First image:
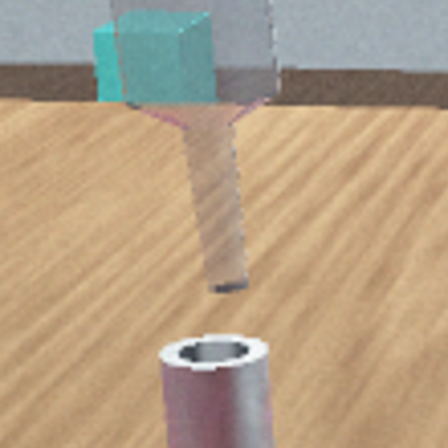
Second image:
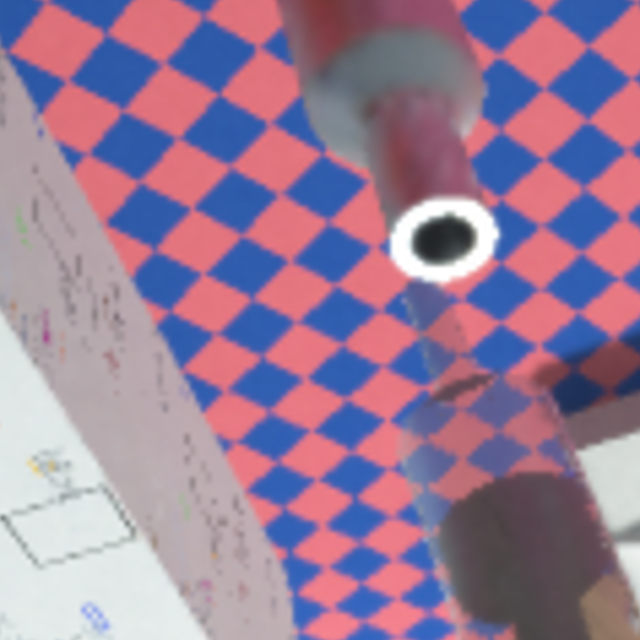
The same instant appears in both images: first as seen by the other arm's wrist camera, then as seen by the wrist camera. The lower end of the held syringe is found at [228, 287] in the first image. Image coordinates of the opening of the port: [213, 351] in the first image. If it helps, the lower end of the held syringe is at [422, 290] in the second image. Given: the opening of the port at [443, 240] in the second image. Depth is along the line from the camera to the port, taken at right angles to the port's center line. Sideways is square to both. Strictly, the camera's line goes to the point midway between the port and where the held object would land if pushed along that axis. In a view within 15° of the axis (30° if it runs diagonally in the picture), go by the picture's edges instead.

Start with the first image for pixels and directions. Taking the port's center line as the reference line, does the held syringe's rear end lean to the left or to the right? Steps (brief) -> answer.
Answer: Leading end at [228, 287]
20 mm back along its center line: [204, 101]
If it were straight, that would be at [214, 102]
The difference has a component of 10.2 px to the left
At about 9.93 px/mm, that's 10.2 / 9.93 = 1.0 mm
Its rear end leans asin(1.0 / 20) = 3° that way, so its leading end points to the right
Answer: Left

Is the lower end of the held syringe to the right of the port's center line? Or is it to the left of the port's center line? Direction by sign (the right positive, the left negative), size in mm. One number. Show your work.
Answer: Leading end at [228, 287], port at [213, 351]
Gap along the axis ≈ 8.1 mm
Pushed straight in, it lands at [234, 359]
Its miss has a component of 19.6 px to the right
Scale that way ≈ 9.49 px/mm
Offset = 19.6 / 9.49 = 2.1 mm
Answer: 2.1

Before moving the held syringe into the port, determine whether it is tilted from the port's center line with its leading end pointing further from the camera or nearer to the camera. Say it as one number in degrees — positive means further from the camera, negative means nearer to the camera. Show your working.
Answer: If it were straight, the held syringe would be seen about 74° from end-on
It's seen about 77° from end-on
Its rear end leans 77 - 74 = 3° further from the camera, so its leading end points nearer to the camera
Answer: -3

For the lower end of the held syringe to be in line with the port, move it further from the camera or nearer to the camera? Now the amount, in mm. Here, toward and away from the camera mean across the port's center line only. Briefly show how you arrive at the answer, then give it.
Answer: The first image: leading end at [228, 287], port at [213, 351]
The second image: leading end at [422, 290], port at [443, 240]
Let g be the gap along the axis, d the offset away from the first image's camera, and s the offset to the right in the first image
s ≈ 2.1 mm
In the first image it looks 6.7 mm out along the axis: 0.95 g + 0.3 d = 6.7
In the second image it looks -3.7 mm across the axis (right is positive): 0.59 d - 0.81 s = -3.7
Solving: g = 8.1 mm, d = -3.4 mm
Answer: Further, 3.4 mm
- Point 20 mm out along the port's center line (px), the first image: [199, 172]
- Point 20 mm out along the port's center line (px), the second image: [484, 371]
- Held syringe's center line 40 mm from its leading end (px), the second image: [537, 594]
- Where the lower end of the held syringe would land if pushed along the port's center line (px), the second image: [407, 239]
